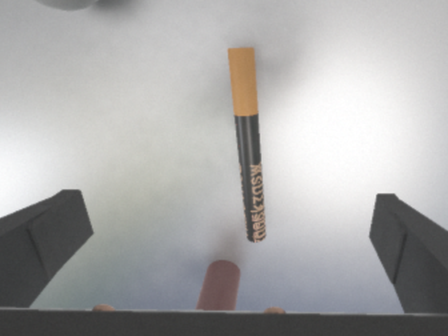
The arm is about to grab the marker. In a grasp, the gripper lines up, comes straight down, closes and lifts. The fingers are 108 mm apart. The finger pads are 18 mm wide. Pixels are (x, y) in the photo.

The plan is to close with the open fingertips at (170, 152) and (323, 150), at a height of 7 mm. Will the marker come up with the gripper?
Yes.
